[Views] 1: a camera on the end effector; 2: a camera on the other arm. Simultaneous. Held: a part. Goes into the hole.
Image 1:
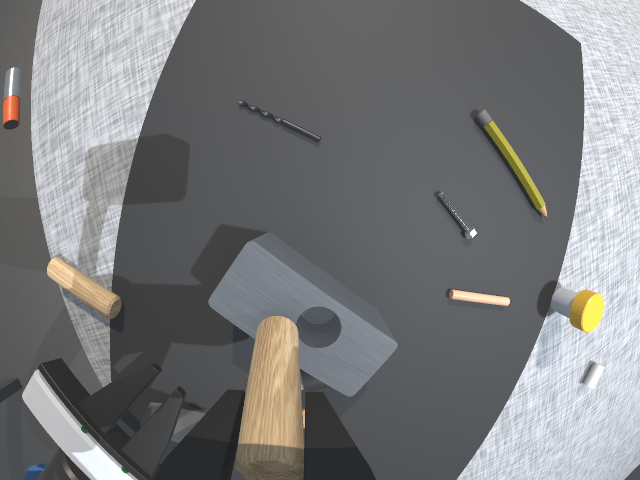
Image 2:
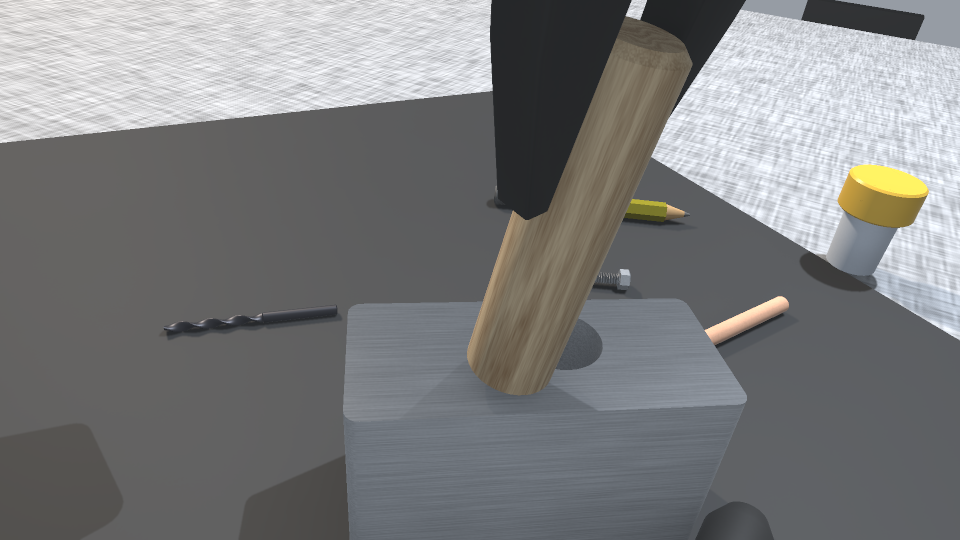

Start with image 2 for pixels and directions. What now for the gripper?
Tilt the part's tail end 10° left, pivoting on its tip. Move the part 11.0 mm right and 16.9 mm away from the camera. Then push it straight in.
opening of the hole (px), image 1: [318, 327]
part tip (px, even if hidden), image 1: [277, 331]
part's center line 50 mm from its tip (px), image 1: [273, 405]
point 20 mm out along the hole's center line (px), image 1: [319, 345]
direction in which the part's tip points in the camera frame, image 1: [-0.09, -0.26, 0.96]
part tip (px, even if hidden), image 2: [507, 367]
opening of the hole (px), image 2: [558, 339]
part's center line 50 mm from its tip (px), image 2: [578, 184]
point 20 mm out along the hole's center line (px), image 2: [570, 274]
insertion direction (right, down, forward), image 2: [-0.08, 0.83, 0.55]
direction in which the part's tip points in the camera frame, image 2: [-0.24, 0.77, 0.59]
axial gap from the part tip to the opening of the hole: 2.9 mm
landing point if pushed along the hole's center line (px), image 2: [506, 376]
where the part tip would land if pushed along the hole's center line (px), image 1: [278, 329]
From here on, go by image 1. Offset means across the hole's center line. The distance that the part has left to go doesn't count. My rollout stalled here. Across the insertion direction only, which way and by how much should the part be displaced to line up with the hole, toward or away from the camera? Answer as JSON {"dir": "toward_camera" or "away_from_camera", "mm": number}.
{"dir": "toward_camera", "mm": 3.9}
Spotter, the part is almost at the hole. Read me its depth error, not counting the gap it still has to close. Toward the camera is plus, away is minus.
-3.9 mm
